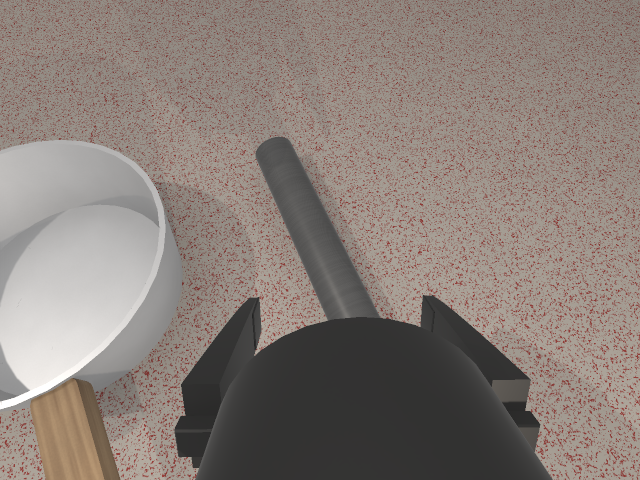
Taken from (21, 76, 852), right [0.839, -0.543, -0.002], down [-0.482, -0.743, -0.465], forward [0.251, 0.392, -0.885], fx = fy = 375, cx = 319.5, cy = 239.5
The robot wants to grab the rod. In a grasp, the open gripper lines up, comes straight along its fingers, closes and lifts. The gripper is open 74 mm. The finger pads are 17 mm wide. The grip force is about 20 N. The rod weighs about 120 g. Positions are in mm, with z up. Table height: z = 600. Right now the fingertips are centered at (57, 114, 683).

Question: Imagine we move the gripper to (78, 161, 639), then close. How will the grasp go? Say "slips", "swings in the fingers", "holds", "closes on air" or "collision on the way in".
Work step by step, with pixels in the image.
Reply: Open fingertips: (263, 254) and (381, 252)
Their height above the table: 39 mm
Way in: clear.
Between the pads: nothing. They close 3 mm to the side of it.
Answer: closes on air
